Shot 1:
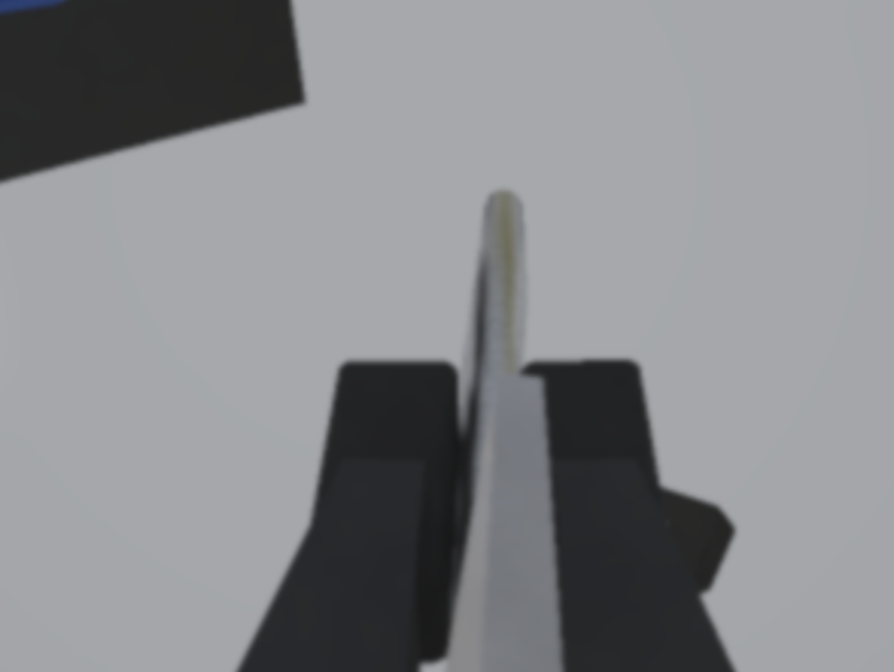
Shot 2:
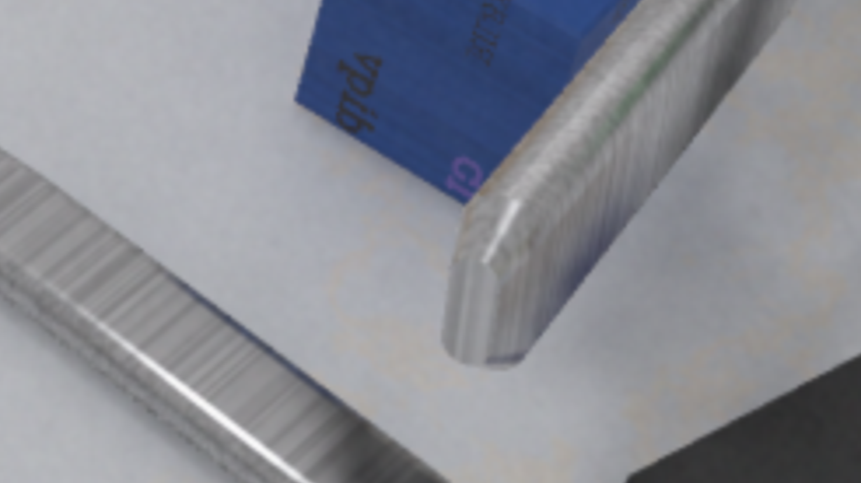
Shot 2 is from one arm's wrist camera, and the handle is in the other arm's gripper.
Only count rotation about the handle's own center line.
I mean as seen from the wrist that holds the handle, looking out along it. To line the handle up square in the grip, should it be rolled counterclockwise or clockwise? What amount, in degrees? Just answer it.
8° counterclockwise
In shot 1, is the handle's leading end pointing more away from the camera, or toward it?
Away
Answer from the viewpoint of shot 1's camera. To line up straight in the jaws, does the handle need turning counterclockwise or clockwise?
Counterclockwise
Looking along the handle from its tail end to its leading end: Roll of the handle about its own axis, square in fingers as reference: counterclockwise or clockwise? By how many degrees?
8° clockwise
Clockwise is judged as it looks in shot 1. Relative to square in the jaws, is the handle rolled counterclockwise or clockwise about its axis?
Clockwise
